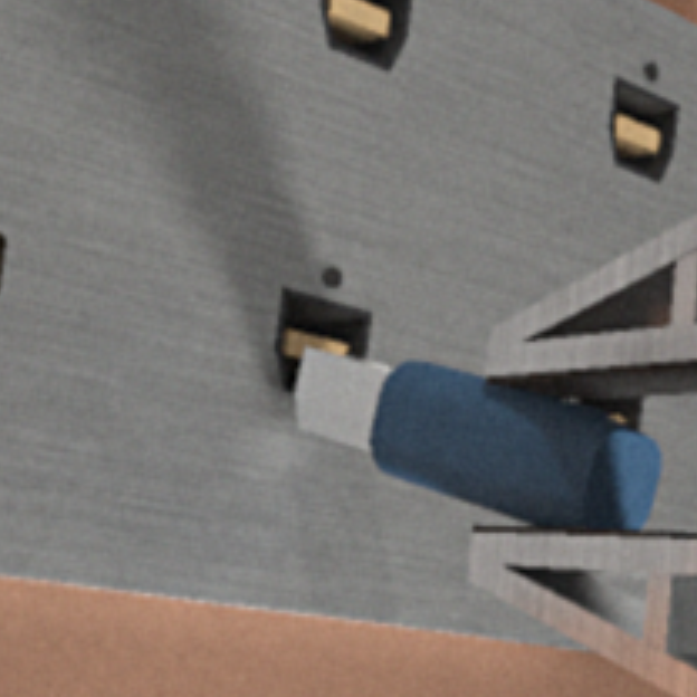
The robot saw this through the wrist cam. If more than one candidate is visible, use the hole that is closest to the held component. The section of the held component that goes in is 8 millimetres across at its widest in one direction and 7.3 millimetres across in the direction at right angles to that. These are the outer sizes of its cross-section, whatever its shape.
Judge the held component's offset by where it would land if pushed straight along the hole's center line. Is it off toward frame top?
No

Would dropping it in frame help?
No

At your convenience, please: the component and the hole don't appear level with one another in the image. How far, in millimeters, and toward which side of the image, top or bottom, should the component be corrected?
Toward the top, 4.0 mm

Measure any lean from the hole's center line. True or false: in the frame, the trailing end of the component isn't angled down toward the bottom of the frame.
False

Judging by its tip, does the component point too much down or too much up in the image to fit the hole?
up

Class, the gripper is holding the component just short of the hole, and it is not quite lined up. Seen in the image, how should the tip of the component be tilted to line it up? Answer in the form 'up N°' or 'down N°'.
down 13°

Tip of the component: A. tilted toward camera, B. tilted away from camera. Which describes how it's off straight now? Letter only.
A

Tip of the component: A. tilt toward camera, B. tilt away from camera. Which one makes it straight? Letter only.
B

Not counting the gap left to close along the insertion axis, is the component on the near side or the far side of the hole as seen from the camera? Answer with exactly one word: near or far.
near
